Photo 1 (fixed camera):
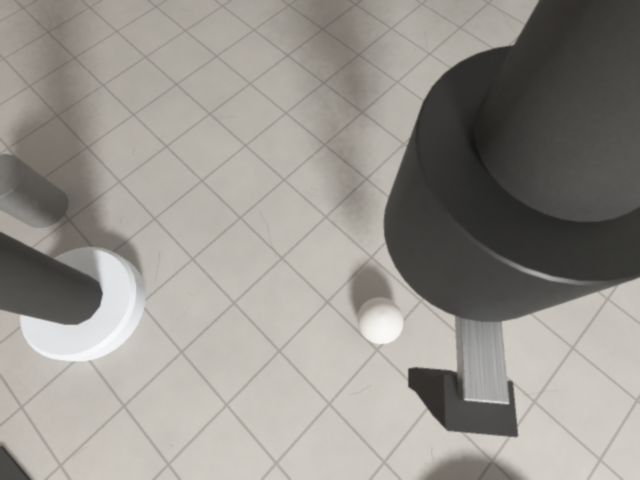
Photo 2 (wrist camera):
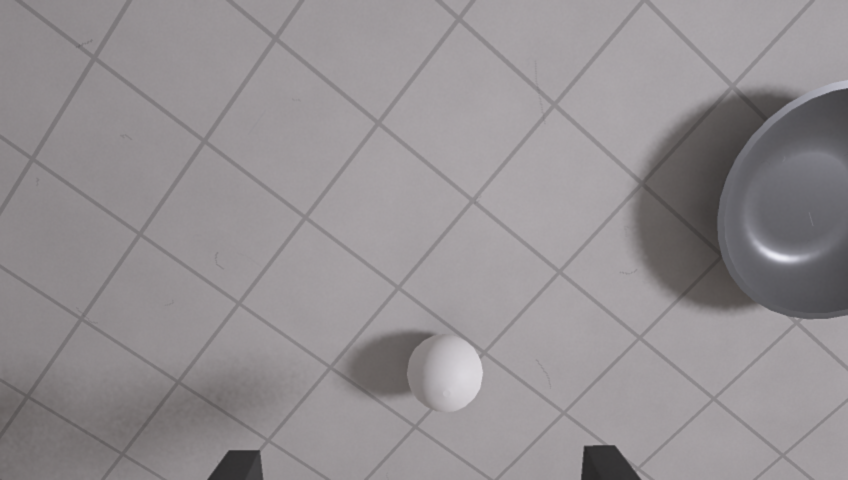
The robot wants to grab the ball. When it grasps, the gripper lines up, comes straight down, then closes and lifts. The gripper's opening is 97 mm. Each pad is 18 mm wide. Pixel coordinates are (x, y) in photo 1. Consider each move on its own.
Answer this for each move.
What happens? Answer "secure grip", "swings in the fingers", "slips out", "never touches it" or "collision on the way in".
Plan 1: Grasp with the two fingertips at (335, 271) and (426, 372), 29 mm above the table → slips out
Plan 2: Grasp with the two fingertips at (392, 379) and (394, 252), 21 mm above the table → secure grip
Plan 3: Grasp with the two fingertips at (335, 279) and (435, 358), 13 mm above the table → secure grip
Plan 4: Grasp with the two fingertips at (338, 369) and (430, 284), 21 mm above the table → secure grip
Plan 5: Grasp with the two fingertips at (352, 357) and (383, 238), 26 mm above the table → slips out
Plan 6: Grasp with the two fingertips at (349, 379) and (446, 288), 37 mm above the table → never touches it
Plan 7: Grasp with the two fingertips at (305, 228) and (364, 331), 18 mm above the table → collision on the way in
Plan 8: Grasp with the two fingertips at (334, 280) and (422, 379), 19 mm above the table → secure grip
